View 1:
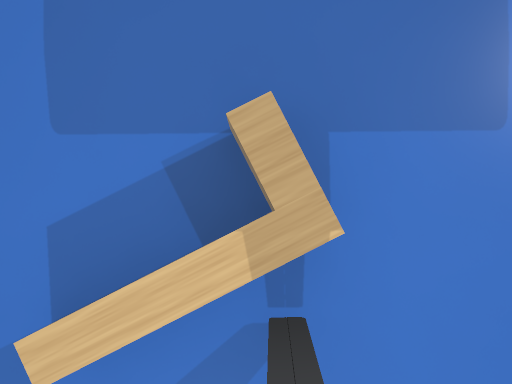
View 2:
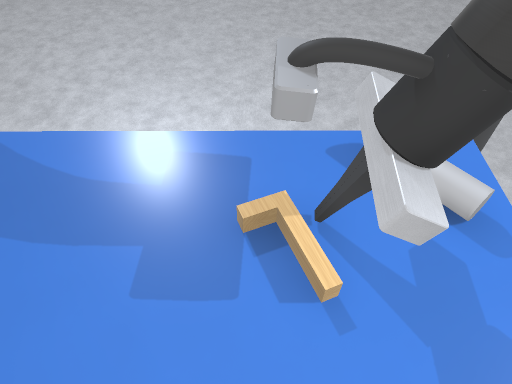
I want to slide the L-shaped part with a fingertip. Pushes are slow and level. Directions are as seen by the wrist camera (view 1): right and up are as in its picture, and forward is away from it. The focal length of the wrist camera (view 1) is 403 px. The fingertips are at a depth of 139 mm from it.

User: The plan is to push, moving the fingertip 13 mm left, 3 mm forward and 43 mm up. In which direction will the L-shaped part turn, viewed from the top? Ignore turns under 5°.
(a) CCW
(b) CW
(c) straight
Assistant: a
